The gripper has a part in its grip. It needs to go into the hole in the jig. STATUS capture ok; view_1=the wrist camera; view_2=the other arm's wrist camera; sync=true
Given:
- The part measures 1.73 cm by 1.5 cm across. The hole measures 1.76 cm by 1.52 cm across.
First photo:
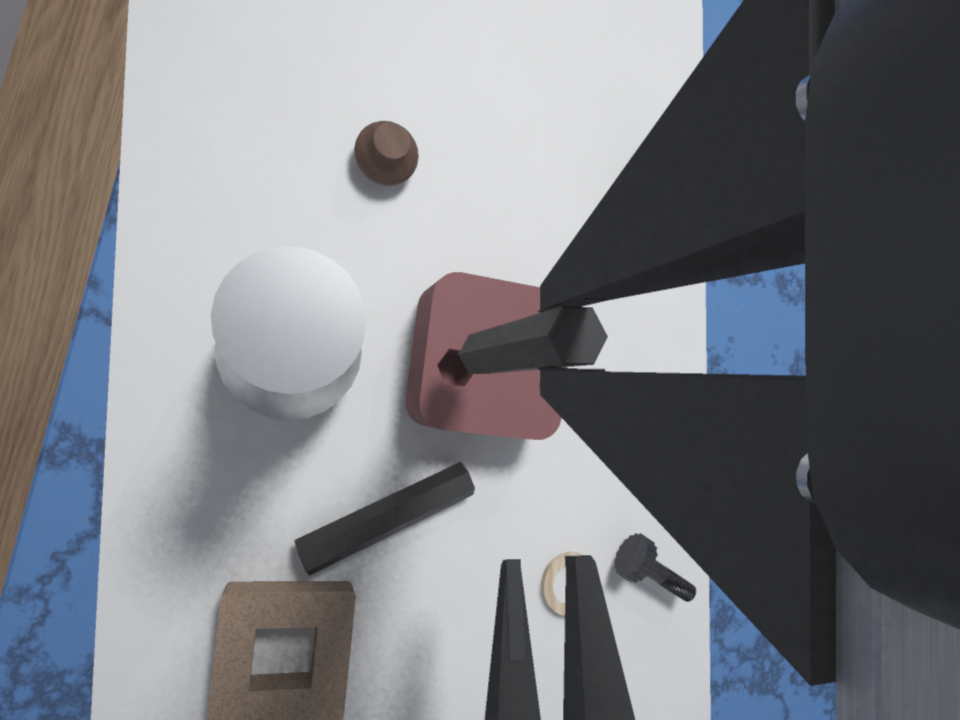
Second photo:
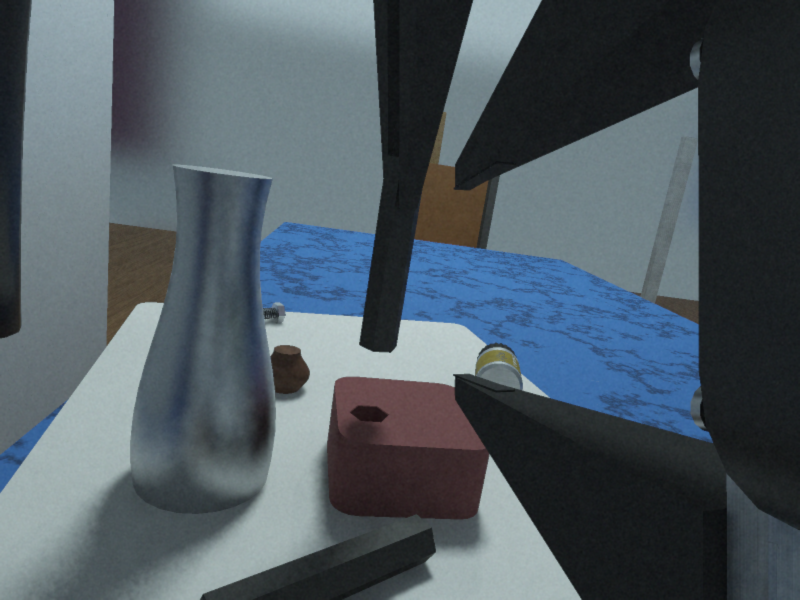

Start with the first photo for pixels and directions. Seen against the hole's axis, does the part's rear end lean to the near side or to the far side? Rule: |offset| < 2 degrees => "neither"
neither
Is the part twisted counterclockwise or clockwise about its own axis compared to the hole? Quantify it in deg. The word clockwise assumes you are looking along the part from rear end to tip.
8 degrees counterclockwise
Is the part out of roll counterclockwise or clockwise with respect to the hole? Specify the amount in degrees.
8 degrees counterclockwise
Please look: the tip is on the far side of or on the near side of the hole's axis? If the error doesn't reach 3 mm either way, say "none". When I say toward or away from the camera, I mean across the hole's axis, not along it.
none
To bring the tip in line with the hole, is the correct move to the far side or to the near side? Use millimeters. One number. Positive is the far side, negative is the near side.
-1.3
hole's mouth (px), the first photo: (456, 367)
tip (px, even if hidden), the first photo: (479, 354)
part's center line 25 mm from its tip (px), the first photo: (501, 350)
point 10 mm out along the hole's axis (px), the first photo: (463, 366)
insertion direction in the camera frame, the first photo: [-0.30, 0.06, 0.95]
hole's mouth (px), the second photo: (369, 413)
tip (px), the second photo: (377, 346)
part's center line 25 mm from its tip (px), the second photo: (386, 292)
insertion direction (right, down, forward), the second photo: [-0.15, 0.96, 0.23]
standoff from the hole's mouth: 30.3 mm
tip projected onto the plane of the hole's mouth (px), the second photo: (368, 409)
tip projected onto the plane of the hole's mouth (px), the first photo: (458, 358)
